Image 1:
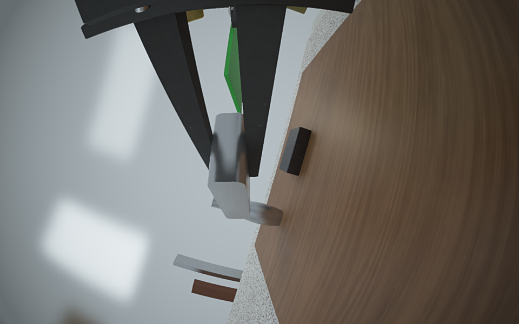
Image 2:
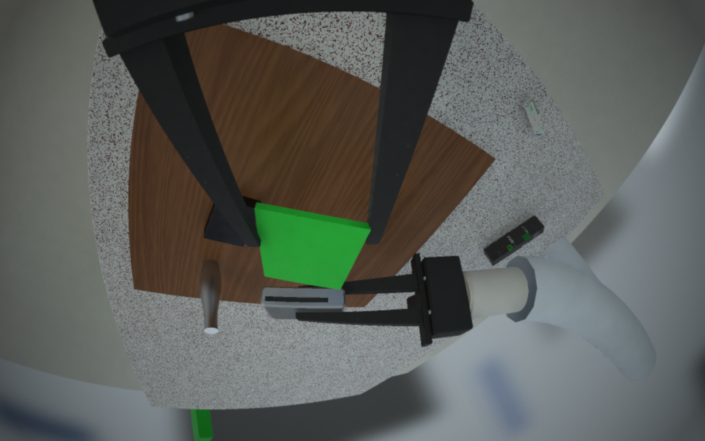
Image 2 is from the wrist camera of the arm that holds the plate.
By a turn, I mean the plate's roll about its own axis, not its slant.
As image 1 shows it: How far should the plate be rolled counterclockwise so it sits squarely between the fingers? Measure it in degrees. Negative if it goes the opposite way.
-7.2

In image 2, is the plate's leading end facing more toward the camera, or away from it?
Away

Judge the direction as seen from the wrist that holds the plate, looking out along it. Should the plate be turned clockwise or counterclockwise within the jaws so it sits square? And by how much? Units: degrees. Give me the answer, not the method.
Counterclockwise, 7.2°

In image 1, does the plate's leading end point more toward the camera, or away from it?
Toward
